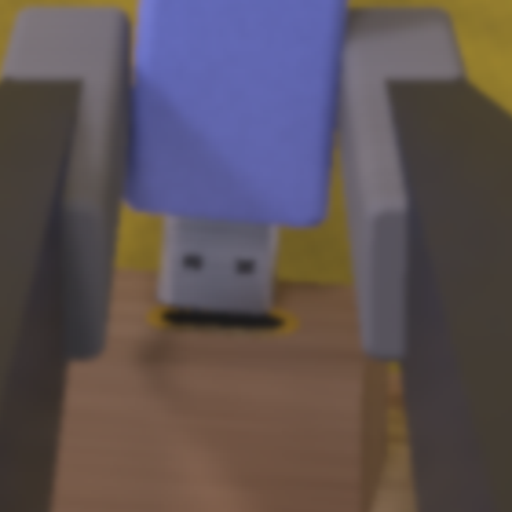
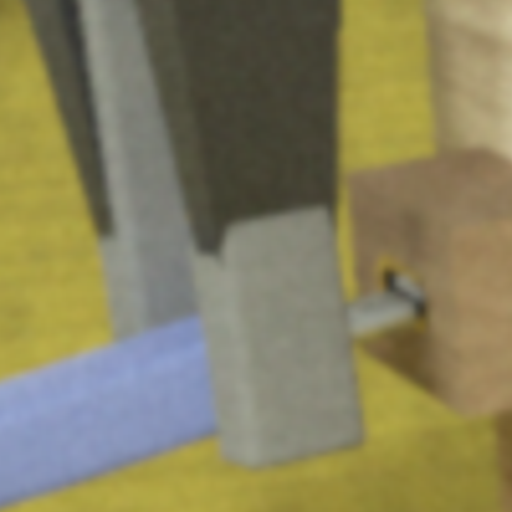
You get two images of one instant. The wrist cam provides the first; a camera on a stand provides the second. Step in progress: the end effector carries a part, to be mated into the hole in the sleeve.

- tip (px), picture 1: (214,306)
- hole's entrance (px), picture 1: (222,320)
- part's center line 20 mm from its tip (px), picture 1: (241,23)
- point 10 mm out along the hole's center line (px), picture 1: (222,183)
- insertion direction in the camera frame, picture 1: [0.00, 0.98, 0.22]
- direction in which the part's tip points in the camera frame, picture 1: [-0.09, 0.99, 0.08]
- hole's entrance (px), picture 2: (403,292)
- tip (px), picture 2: (401,306)
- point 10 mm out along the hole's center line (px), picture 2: (290,316)
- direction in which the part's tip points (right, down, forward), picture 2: [0.89, -0.28, 0.36]
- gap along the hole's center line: 0.6 mm
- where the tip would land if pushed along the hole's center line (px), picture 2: (408,305)
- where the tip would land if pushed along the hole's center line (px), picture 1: (214,314)
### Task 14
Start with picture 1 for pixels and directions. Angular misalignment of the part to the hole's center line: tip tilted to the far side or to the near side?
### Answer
near side
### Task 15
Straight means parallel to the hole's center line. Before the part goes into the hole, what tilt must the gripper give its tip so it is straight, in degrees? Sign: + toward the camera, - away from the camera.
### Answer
-8°
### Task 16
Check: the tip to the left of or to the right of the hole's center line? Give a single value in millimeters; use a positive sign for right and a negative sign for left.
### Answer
-0.5
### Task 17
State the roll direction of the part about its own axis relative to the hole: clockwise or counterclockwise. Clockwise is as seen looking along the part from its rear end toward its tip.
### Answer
counterclockwise
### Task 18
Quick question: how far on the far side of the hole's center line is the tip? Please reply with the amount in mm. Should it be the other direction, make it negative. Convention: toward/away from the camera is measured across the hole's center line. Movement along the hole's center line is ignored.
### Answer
1.0
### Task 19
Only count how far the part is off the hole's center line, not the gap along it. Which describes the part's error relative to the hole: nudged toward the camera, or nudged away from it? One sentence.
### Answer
It's nudged away from the camera.
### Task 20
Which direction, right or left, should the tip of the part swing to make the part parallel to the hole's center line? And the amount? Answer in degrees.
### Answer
right, 5°
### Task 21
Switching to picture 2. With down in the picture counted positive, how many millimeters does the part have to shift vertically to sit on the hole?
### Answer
-1.1 mm
